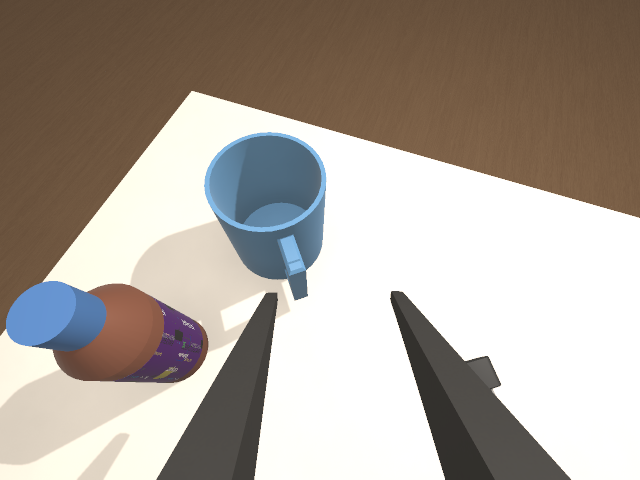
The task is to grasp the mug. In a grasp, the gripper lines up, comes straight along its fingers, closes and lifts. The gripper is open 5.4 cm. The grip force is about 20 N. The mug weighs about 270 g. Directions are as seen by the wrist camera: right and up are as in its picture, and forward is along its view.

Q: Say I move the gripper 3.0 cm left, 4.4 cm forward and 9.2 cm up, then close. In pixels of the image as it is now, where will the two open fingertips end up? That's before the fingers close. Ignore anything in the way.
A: [239, 133] and [326, 133]

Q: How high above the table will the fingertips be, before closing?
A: 13.8 cm

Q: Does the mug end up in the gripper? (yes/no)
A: no
